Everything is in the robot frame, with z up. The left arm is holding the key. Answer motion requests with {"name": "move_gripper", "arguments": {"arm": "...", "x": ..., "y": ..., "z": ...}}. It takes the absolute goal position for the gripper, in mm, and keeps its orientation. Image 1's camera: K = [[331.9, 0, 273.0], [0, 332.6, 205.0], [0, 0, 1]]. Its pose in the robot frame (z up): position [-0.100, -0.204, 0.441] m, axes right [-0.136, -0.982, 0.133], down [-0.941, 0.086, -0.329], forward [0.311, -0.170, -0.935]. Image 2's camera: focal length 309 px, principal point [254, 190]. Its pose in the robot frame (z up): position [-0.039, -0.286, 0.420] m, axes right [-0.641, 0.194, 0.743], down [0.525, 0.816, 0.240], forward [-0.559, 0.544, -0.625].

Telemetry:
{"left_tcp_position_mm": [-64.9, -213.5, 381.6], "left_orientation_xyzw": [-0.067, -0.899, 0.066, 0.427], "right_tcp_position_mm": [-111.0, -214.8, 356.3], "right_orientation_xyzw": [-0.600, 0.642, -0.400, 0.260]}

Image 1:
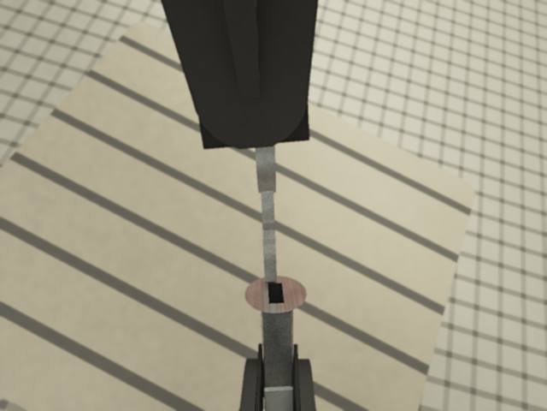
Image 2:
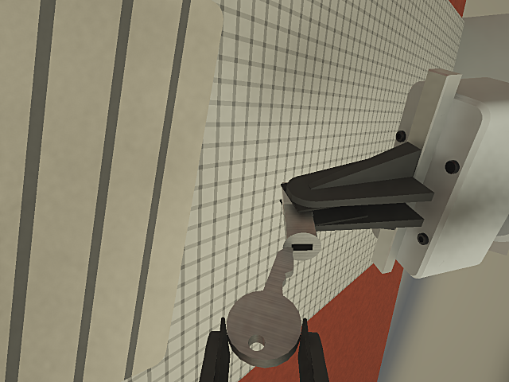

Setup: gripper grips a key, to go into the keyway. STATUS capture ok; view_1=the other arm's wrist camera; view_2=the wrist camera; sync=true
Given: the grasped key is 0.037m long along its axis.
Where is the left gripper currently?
[-64.9, -213.5, 381.6]

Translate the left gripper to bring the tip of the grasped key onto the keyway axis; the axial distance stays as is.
{"name": "move_gripper", "arguments": {"arm": "left", "x": -67.4, "y": -213.7, "z": 384.7}}

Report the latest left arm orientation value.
[-0.067, -0.899, 0.066, 0.427]

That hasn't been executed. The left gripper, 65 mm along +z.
{"name": "move_gripper", "arguments": {"arm": "left", "x": -64.9, "y": -213.5, "z": 446.6}}
